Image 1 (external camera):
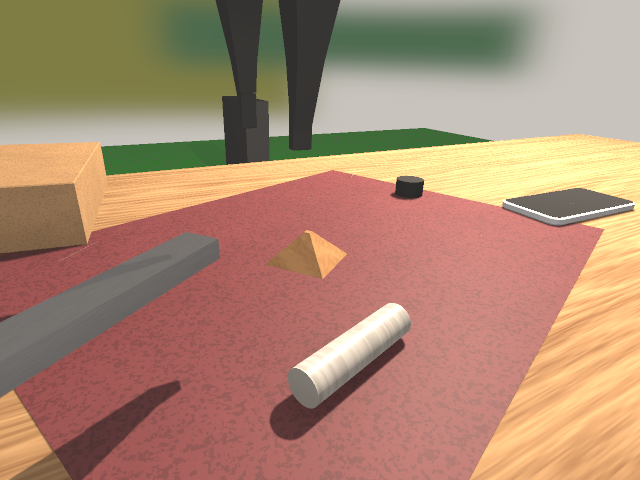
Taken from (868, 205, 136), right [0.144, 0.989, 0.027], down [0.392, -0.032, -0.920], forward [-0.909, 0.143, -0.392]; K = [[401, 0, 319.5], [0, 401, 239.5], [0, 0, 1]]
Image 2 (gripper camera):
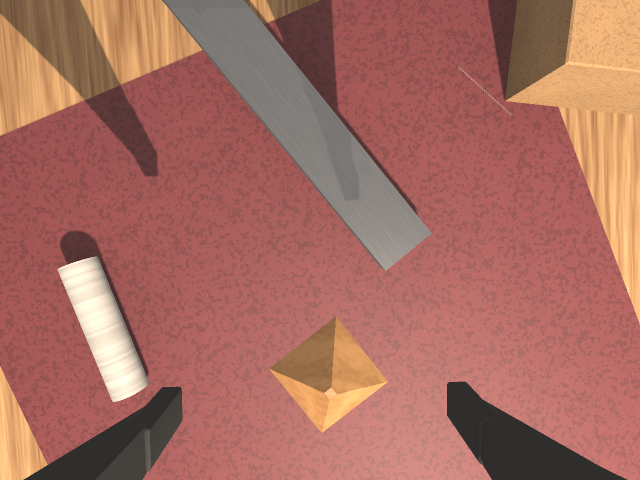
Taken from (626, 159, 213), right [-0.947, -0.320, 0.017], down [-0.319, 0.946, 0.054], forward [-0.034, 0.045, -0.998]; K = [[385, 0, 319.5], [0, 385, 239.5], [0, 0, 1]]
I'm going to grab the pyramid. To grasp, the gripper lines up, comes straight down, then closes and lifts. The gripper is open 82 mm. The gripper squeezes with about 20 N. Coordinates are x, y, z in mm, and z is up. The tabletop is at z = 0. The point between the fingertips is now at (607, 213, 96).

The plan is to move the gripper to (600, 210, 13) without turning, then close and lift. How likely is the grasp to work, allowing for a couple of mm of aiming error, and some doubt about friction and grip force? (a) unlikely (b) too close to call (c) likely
a

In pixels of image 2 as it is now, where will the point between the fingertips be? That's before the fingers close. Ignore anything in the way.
(328, 326)

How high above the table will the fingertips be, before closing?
13 mm
